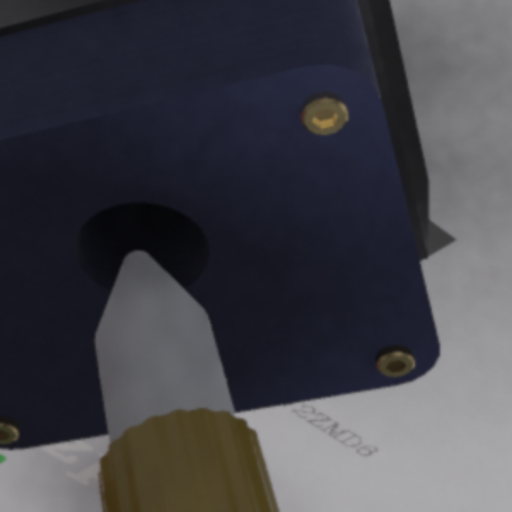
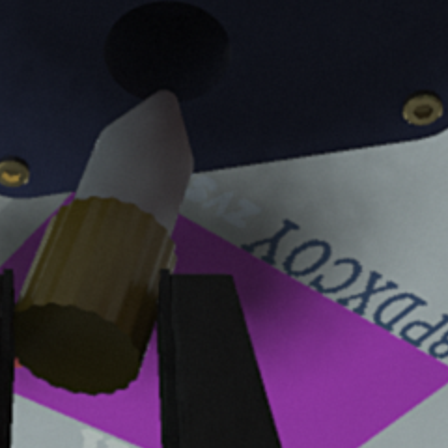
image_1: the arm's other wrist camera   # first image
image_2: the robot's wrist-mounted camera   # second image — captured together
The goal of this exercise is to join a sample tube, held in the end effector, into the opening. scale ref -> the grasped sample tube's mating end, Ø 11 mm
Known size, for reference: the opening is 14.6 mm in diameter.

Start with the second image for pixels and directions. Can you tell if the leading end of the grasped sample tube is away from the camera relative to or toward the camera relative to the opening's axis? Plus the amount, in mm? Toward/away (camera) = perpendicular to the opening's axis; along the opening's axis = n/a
Away, 3.1 mm

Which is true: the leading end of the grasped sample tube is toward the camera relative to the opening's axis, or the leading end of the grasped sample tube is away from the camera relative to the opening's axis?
Away

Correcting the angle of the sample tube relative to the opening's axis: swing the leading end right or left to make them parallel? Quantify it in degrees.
Left, 12°
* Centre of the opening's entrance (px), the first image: (142, 252)
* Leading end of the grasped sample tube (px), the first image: (137, 260)
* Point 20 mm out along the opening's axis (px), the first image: (131, 409)
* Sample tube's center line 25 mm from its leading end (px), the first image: (182, 475)
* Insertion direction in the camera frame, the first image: [0.03, -0.60, 0.80]
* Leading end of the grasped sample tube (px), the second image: (165, 100)
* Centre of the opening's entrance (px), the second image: (167, 54)
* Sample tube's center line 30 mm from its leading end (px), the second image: (95, 289)
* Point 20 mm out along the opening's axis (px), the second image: (161, 174)
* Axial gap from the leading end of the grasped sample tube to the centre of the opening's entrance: 4.3 mm
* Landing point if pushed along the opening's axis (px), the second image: (166, 75)
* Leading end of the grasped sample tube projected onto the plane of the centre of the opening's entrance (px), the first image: (139, 231)

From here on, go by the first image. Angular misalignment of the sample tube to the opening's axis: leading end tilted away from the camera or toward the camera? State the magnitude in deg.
Away, 2°

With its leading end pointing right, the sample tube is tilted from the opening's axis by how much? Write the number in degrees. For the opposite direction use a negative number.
-12

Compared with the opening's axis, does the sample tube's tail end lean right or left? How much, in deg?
Right, 12°
